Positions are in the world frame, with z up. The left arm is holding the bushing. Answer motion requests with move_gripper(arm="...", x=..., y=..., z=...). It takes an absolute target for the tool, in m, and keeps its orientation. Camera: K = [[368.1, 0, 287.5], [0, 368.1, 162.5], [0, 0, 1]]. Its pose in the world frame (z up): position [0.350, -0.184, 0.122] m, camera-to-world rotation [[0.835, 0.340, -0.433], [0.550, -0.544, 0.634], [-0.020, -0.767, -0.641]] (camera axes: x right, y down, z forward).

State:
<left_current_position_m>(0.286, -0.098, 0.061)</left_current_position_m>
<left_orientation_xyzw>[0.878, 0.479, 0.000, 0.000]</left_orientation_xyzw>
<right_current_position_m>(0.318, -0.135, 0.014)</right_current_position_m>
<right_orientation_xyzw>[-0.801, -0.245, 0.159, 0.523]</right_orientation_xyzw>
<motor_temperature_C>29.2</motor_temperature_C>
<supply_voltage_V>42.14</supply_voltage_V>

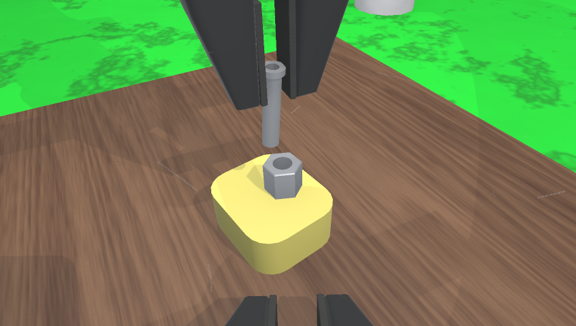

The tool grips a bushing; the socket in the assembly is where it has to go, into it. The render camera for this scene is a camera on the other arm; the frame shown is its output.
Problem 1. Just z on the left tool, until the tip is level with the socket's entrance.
move_gripper(arm="left", x=0.286, y=-0.098, z=0.050)

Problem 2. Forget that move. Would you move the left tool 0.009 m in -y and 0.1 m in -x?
move_gripper(arm="left", x=0.186, y=-0.107, z=0.061)
